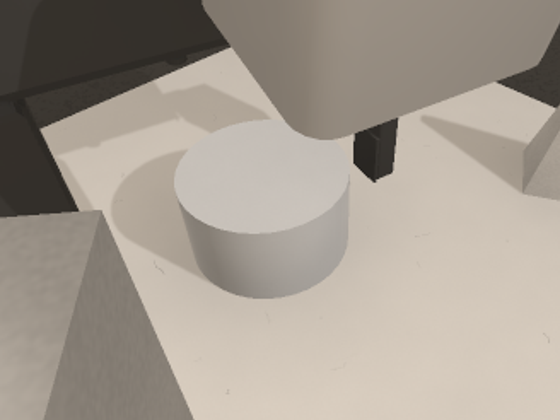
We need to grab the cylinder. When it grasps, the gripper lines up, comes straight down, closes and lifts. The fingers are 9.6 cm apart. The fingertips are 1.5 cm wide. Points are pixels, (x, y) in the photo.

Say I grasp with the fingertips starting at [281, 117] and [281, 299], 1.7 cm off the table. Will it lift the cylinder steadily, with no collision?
Yes.
